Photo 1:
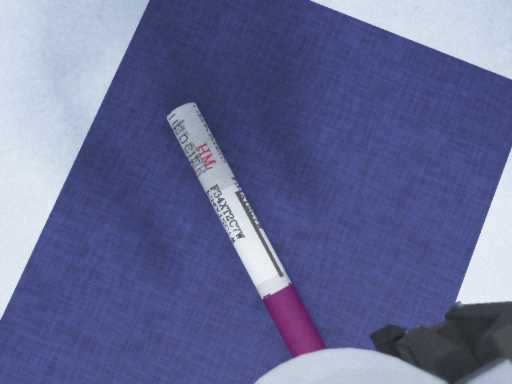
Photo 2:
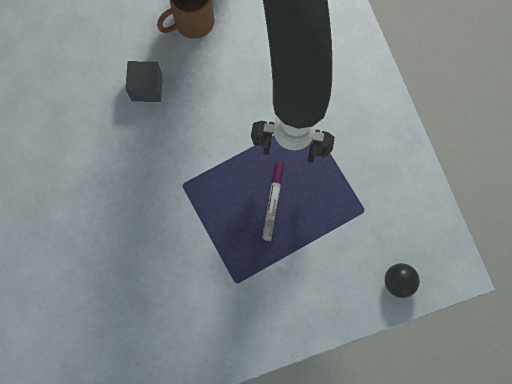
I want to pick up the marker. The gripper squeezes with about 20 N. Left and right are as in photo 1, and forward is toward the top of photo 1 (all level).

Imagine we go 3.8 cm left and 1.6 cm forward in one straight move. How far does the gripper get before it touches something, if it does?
All the way
